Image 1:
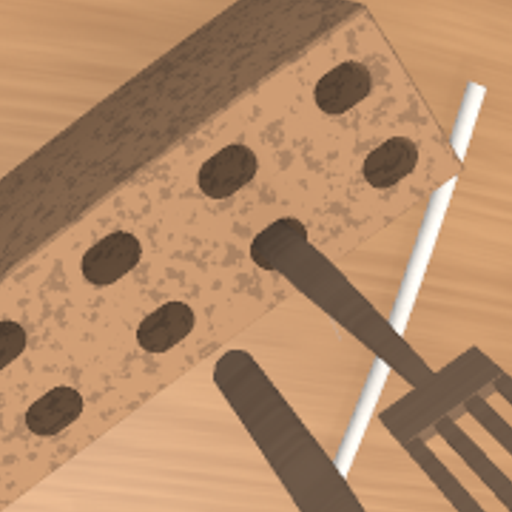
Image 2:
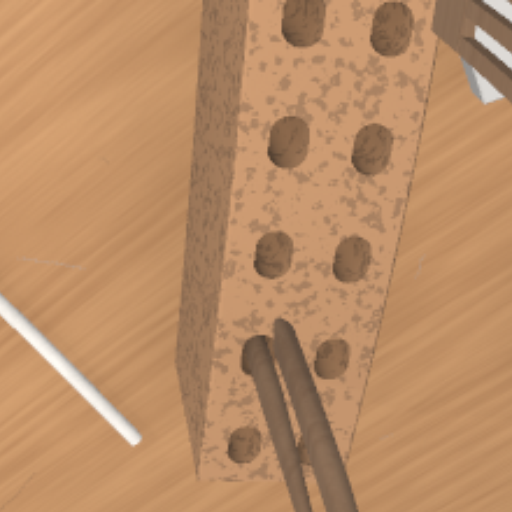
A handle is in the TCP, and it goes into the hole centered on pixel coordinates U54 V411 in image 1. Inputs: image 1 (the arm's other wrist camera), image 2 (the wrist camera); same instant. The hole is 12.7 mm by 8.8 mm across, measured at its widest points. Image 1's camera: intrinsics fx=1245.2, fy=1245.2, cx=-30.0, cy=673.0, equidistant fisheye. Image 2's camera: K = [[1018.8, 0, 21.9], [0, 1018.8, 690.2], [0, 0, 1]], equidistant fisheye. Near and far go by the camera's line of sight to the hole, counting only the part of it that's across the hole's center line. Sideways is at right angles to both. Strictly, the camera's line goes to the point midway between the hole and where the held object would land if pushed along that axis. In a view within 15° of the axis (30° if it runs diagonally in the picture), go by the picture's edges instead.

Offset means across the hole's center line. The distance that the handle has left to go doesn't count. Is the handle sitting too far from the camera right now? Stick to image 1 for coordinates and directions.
No

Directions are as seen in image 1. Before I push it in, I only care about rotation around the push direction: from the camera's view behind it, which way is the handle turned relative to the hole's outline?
Counterclockwise

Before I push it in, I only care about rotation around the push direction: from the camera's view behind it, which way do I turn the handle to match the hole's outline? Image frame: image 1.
Clockwise

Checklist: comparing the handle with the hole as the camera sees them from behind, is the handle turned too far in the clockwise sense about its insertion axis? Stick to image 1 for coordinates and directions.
No

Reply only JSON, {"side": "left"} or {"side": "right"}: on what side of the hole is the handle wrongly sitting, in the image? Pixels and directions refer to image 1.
{"side": "right"}

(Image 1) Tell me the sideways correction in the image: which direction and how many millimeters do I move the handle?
Left, 34 mm

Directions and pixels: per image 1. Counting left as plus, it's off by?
-34 mm
